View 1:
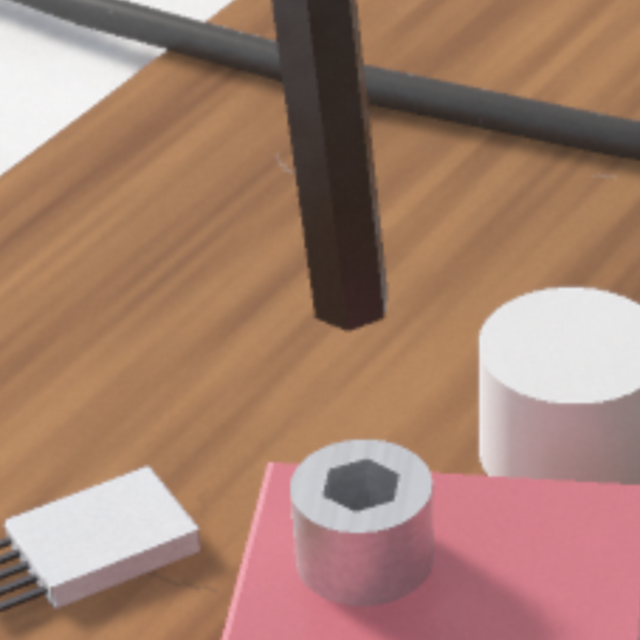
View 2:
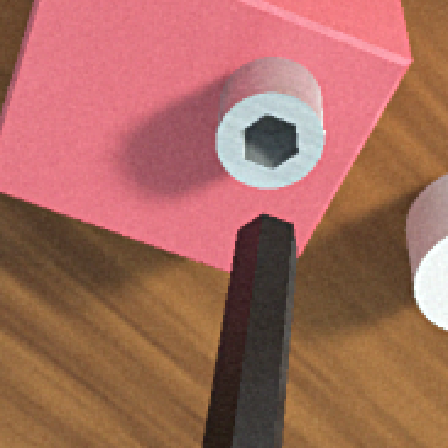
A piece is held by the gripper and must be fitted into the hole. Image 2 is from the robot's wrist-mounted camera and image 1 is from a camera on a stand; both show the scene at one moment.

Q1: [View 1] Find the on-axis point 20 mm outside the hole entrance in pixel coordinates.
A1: (352, 330)
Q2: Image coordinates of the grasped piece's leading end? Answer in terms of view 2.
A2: (267, 238)
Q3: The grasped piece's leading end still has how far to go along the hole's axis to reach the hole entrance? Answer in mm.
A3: 22.8 mm
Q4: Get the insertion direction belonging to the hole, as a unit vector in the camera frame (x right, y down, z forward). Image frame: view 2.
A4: [0.10, -0.69, 0.72]
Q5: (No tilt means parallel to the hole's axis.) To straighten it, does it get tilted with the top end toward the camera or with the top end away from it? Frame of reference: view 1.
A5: Top away
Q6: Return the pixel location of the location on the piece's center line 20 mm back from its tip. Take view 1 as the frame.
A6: (331, 142)
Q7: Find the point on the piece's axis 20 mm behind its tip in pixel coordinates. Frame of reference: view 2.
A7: (256, 336)
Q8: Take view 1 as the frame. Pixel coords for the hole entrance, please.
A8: (361, 485)
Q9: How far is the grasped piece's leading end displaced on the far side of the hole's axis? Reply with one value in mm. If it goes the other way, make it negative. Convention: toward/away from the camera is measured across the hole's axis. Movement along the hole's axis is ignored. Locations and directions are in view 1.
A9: -0.1
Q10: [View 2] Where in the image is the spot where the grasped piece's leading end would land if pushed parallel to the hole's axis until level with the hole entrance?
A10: (269, 142)
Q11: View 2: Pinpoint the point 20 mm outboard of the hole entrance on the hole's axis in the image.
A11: (268, 225)
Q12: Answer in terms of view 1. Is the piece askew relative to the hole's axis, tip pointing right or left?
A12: right
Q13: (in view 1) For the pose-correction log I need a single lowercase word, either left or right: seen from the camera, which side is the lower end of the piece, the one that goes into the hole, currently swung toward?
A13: right
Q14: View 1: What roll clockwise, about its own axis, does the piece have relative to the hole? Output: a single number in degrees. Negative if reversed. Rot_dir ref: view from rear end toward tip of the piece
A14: -3
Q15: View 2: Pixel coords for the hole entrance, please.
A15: (269, 142)
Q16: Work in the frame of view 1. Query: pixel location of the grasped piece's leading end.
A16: (352, 308)
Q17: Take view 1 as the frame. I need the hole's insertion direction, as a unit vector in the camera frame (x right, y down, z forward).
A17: [-0.02, 0.74, 0.67]
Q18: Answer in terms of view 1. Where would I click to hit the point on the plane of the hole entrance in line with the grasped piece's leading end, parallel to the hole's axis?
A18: (361, 485)
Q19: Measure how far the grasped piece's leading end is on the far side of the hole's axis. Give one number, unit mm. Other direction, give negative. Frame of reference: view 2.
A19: 0.0
